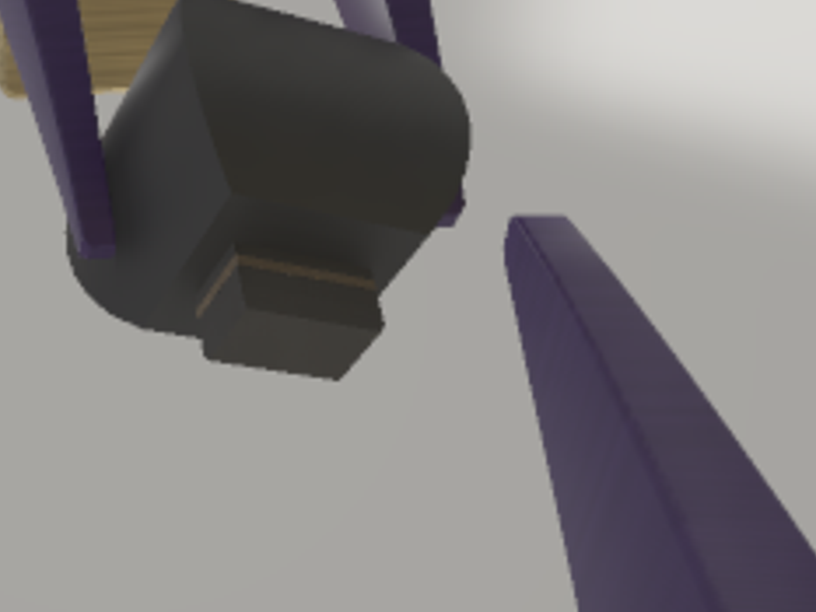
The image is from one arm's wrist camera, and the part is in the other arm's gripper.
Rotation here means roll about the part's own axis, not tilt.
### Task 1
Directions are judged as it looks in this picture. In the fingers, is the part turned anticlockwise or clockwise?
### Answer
Clockwise
